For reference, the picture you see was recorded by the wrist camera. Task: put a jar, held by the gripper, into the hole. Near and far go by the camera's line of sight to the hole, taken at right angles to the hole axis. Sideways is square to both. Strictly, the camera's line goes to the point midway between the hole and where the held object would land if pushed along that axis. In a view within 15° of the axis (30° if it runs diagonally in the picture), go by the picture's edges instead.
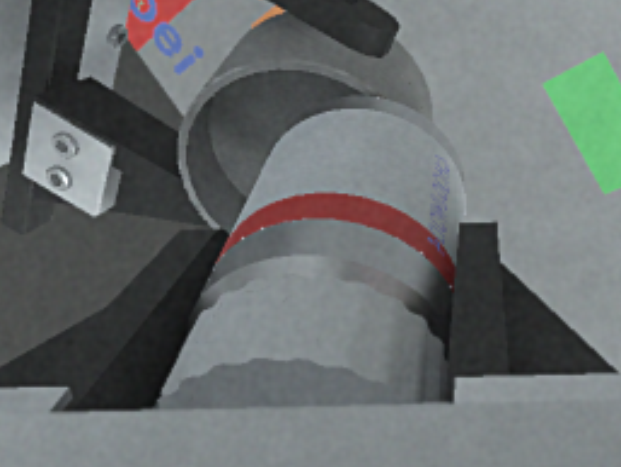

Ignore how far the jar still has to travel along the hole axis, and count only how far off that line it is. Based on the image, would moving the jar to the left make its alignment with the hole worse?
No
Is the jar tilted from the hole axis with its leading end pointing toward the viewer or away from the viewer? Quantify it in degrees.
0°
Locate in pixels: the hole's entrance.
[302, 177]
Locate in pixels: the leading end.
[369, 179]
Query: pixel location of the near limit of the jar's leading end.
[395, 108]
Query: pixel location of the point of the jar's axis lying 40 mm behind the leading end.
[326, 353]
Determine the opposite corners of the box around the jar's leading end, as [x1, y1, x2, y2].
[285, 102, 453, 246]
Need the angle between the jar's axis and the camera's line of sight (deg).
32°
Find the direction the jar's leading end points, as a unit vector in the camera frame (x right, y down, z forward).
[-0.01, -0.58, 0.81]
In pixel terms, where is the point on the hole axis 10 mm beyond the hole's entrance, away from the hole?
[289, 210]
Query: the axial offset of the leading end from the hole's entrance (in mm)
0.2 mm
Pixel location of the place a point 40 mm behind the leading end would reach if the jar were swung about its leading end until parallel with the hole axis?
[326, 353]
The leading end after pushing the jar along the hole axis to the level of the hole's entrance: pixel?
[369, 179]
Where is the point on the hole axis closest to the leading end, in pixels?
[302, 177]
